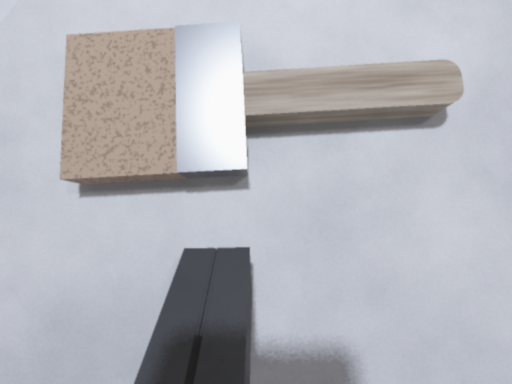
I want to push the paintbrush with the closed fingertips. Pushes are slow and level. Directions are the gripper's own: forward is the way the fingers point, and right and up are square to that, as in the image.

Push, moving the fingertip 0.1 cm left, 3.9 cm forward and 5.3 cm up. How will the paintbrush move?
It slides along with almost no turn.
